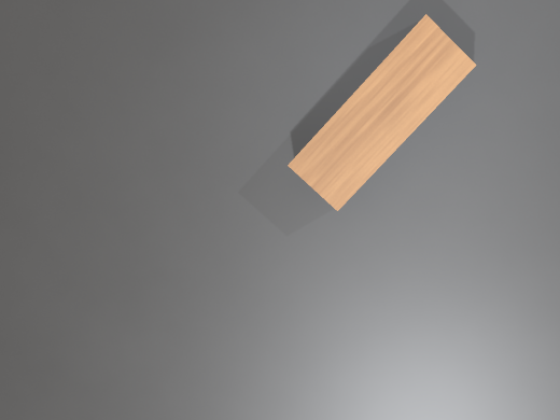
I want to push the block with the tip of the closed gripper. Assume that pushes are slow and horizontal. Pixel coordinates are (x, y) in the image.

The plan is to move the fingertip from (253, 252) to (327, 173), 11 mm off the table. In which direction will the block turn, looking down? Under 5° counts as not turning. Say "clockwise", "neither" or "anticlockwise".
neither
